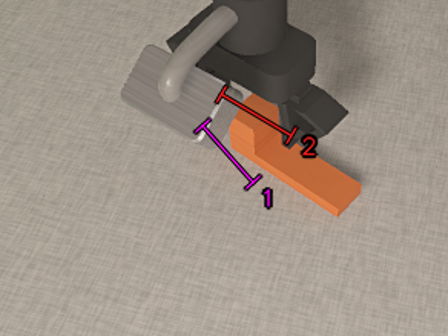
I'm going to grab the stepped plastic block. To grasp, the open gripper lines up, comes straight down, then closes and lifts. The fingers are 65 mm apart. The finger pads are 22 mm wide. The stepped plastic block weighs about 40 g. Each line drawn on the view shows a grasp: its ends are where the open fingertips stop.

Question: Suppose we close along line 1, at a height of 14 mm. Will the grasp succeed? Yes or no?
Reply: No
